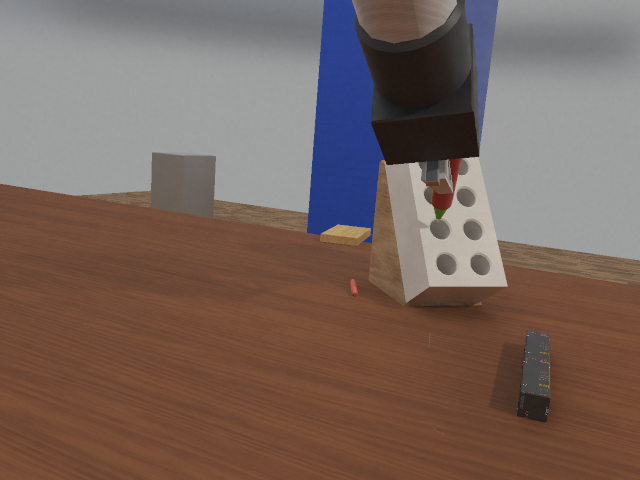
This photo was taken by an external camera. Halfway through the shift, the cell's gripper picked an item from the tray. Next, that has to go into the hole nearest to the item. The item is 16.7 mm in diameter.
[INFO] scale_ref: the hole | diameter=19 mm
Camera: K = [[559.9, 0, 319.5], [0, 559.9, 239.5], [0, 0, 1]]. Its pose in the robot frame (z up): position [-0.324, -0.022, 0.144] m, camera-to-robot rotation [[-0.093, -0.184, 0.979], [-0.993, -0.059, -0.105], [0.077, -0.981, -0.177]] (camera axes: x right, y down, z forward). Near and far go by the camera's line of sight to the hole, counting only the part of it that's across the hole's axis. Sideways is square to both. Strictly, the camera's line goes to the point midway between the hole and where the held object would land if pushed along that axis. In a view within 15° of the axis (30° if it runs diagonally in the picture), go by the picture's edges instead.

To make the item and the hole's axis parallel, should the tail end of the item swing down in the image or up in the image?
Down
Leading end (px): (437, 221)
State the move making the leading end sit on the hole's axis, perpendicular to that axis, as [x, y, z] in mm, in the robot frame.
[0.3, -7.4, -1.7]
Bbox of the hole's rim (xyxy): [430, 218, 450, 238]
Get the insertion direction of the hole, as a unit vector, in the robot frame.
[0.82, 0.16, -0.56]
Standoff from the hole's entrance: 9.7 mm
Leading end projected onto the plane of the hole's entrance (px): (432, 226)
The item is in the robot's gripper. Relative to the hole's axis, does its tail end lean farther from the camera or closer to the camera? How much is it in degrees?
Closer, 6 degrees
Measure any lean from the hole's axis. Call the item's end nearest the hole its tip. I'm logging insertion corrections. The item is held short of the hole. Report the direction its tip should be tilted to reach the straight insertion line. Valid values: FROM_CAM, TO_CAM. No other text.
TO_CAM
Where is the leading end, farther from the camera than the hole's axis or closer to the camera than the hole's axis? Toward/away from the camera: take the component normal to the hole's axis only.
Closer
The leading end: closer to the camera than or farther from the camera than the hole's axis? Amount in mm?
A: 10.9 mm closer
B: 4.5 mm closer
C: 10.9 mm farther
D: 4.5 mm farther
B
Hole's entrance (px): (440, 228)
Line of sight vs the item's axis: 38 degrees
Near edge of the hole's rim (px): (434, 234)
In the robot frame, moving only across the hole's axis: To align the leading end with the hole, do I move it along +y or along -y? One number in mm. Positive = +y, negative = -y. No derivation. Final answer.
-7.4
